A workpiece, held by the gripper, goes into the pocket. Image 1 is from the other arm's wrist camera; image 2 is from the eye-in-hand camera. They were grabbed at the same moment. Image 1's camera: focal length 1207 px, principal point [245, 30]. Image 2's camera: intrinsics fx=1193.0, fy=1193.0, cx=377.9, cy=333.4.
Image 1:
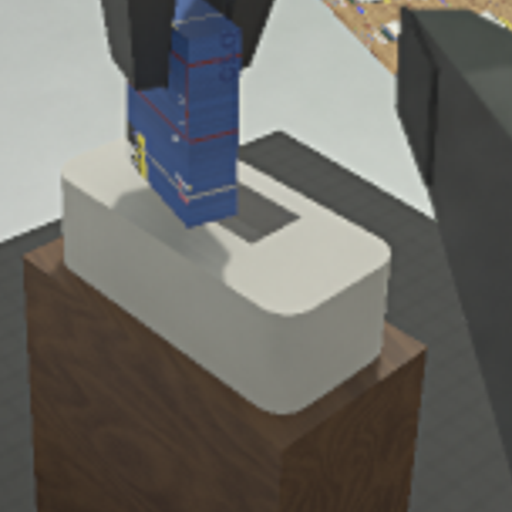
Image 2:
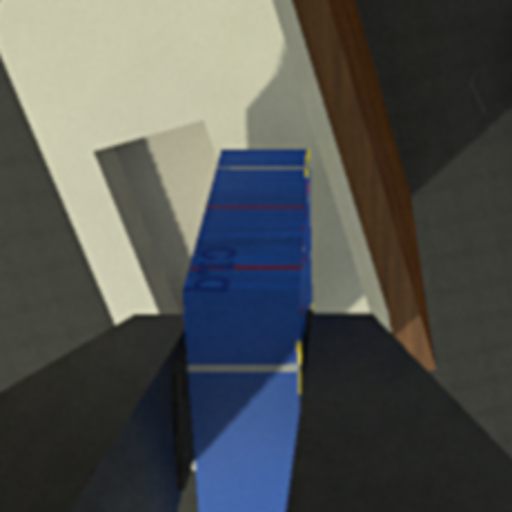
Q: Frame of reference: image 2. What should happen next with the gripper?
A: Turn the workpiece 16° anticlockwise, as seen from its tail end. Move the workpiece 12 mm to the left and 5 mm further from the camera. Then guide it straight in.
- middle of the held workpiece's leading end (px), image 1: [179, 186]
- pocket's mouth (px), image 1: [220, 197]
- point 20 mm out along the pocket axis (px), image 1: [222, 130]
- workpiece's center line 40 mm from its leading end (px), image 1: [180, 42]
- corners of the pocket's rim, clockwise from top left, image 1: [142, 178], [193, 155], [302, 217], [251, 244]
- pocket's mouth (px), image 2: [193, 254]
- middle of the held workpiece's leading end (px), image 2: [269, 261]
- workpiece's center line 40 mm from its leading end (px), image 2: [252, 390]
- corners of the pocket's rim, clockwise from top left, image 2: [93, 151], [203, 119], [285, 348], [183, 375]
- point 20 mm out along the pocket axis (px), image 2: [177, 307]
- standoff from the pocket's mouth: 8 mm
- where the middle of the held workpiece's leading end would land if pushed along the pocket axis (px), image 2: [272, 241]
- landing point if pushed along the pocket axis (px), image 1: [179, 213]
